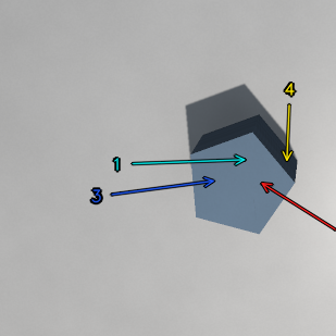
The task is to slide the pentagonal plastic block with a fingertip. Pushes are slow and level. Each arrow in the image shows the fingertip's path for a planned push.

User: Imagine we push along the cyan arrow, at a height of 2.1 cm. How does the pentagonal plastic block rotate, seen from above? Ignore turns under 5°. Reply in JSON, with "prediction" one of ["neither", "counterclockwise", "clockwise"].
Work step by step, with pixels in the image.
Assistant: The push goes from (132, 163) to (244, 159).
In the image, it goes mostly right.
The center of mass is at (242, 173). Projected to the push's height, it's at (240, 178).
The push's line passes above the center of mass.
Pushing right, above the center of mass, turns it clockwise.
Answer: {"prediction": "clockwise"}
